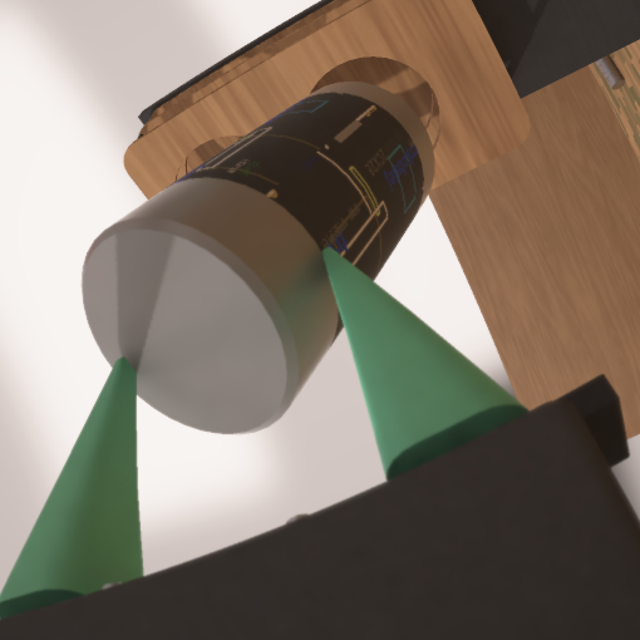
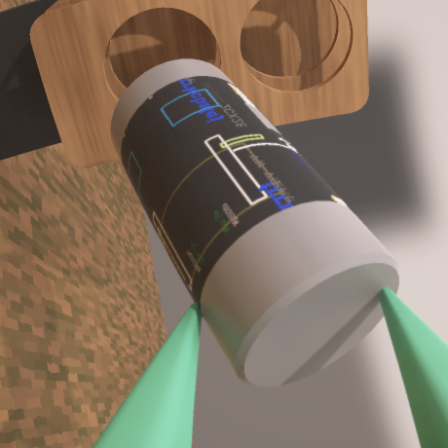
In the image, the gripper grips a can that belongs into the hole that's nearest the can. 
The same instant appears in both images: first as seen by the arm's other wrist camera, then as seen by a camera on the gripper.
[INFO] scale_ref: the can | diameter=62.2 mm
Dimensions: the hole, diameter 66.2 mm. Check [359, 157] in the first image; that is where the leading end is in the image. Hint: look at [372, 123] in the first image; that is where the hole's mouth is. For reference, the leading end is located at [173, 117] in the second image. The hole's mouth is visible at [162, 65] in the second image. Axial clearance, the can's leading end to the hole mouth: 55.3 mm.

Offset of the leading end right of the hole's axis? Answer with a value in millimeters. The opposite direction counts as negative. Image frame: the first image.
-7
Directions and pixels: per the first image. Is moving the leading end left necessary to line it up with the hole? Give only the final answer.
no
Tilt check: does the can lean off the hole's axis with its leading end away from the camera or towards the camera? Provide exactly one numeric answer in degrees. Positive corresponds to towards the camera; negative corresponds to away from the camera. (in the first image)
-5
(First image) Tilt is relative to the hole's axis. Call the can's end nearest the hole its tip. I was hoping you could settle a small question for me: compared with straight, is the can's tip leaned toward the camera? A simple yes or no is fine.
No
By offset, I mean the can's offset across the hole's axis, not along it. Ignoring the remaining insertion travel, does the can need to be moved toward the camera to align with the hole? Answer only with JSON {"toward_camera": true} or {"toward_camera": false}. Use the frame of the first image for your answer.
{"toward_camera": false}
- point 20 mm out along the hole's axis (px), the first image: [374, 139]
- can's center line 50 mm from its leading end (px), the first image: [309, 207]
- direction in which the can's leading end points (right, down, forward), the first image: [0.45, -0.45, 0.77]
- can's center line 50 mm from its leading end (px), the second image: [217, 179]
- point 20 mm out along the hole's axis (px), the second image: [161, 76]
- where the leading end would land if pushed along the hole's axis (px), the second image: [171, 80]
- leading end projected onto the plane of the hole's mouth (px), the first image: [355, 110]
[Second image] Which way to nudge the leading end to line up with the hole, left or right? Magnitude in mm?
left, 5 mm
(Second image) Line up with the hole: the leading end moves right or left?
left
